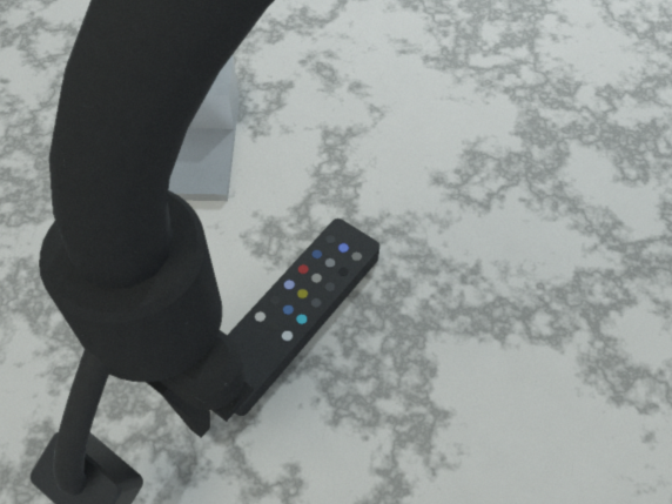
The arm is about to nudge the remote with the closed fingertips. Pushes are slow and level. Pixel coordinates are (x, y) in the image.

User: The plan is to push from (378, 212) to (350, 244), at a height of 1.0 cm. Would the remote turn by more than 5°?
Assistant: No
